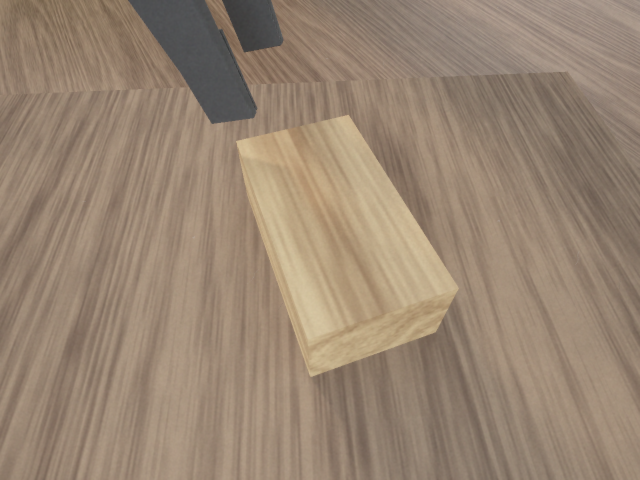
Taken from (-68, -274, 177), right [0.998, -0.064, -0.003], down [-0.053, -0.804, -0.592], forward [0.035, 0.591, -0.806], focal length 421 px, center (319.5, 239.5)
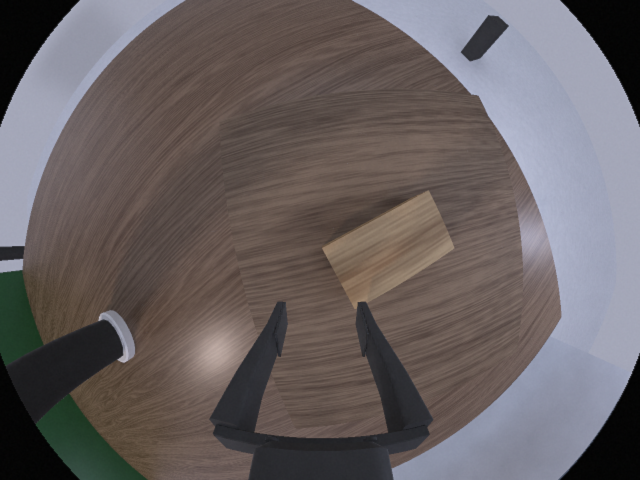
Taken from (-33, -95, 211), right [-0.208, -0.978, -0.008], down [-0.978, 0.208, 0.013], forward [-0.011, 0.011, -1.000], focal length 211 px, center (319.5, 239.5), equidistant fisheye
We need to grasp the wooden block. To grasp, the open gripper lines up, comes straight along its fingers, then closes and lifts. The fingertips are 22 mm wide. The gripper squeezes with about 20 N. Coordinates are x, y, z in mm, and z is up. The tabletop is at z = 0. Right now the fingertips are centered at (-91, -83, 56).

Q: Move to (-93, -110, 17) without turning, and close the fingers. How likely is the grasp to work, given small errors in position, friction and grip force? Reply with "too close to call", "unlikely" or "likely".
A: unlikely
